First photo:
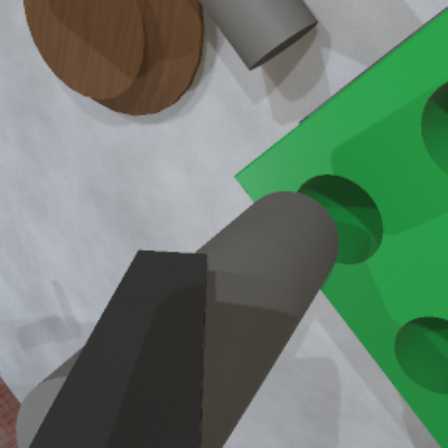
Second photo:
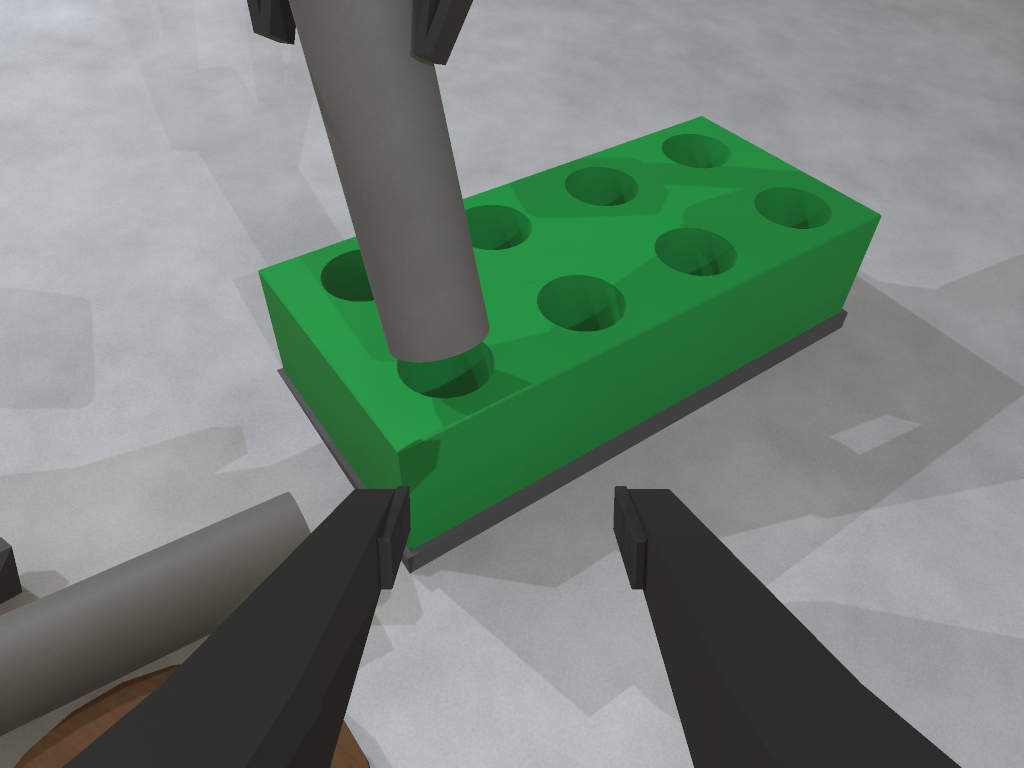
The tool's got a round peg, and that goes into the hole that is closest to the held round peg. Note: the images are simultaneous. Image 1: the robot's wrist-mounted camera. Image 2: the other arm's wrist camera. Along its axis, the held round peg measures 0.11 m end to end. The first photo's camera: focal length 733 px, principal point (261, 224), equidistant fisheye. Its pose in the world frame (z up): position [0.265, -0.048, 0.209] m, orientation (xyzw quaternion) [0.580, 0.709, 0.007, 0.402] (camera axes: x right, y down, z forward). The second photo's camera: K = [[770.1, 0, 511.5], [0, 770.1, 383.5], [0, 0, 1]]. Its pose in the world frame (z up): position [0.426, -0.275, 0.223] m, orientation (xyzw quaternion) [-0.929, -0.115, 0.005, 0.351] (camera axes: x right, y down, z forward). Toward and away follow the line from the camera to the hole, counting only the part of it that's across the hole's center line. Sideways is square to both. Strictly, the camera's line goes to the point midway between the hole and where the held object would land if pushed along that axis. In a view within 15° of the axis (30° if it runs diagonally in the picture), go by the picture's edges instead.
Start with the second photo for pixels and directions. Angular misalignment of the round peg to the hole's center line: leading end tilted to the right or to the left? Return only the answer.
Right

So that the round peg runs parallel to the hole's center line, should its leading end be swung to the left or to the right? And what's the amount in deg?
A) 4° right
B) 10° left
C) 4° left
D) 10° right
B

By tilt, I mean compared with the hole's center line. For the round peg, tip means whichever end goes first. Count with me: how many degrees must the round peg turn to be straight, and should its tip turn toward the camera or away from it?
17 degrees, away from the camera.

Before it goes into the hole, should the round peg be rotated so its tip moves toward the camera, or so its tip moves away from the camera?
It should be rotated so its tip moves away from the camera.

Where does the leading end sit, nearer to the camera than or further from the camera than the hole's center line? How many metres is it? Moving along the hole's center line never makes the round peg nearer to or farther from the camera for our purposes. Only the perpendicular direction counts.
0.0067 m nearer

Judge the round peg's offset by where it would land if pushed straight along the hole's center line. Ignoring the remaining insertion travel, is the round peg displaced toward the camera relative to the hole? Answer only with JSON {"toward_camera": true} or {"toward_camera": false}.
{"toward_camera": true}

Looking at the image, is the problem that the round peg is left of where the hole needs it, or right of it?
It's left of it.

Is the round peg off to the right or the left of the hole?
It's off to the left.
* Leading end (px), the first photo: (288, 241)
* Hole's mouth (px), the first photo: (337, 220)
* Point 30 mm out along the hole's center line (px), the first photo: (286, 271)
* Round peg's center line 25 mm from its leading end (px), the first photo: (262, 271)
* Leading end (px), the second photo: (439, 337)
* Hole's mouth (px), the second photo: (445, 363)
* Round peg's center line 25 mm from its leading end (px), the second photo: (417, 251)
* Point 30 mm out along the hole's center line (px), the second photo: (441, 282)
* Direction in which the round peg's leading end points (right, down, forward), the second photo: [0.17, 0.86, 0.48]
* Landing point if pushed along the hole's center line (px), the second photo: (441, 379)
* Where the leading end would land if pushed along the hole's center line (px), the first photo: (315, 215)
